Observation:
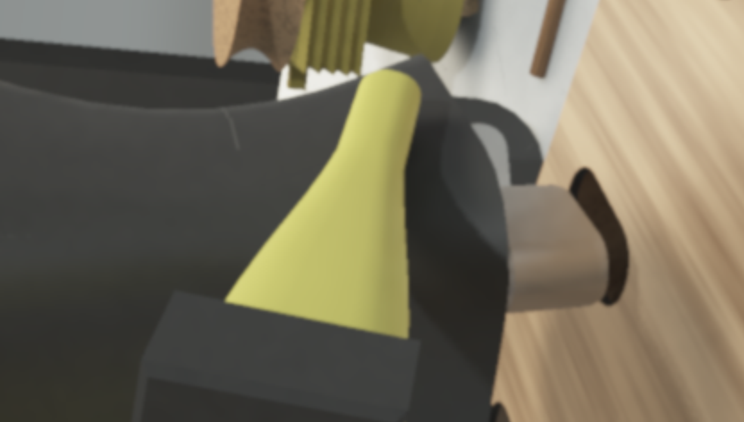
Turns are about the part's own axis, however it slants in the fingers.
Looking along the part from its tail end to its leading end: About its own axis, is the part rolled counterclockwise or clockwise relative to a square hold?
Counterclockwise

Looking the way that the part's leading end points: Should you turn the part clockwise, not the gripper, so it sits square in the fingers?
Yes

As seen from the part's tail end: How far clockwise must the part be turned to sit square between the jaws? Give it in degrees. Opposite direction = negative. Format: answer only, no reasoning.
8.2

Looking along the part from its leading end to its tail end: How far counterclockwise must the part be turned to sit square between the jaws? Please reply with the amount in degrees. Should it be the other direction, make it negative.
8.2
